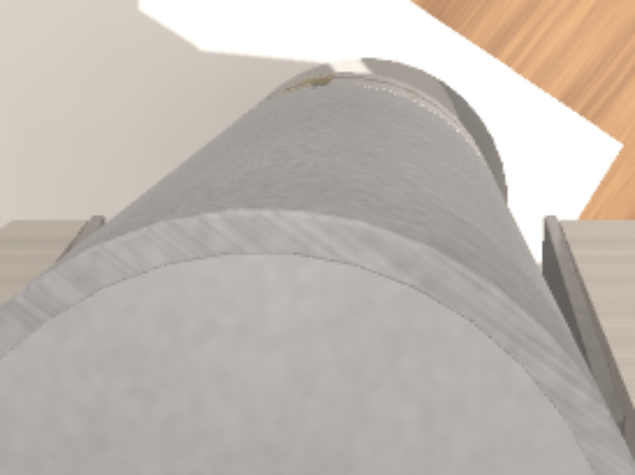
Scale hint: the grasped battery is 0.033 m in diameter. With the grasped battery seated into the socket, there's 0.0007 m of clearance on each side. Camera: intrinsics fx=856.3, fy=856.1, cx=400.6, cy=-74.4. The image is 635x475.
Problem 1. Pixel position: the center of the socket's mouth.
(363, 205)

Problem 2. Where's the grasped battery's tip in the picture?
(349, 222)

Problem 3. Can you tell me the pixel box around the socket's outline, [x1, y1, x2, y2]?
[216, 58, 507, 356]

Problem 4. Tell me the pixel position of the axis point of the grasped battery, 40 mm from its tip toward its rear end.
(310, 391)

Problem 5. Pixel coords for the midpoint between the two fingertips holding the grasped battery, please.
(326, 313)

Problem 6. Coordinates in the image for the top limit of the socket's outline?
(364, 58)

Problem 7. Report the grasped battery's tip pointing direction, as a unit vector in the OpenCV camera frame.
[0.00, 0.08, 1.00]

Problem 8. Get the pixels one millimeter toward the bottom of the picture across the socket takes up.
8.7

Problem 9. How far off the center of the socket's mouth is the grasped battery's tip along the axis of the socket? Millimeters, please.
Hard to tell from nearly end-on: about 0 to 11 mm. A look from the side would help.

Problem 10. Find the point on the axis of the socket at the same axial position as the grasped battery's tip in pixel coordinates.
(365, 219)

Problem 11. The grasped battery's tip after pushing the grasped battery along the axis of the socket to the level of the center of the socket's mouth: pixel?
(348, 208)

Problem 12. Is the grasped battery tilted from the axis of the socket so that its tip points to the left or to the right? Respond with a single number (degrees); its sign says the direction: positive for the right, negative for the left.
4

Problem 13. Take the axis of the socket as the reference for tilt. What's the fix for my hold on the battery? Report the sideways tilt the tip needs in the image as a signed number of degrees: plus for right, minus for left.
-4°

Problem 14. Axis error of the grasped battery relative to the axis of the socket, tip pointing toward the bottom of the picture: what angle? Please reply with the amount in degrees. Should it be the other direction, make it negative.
0
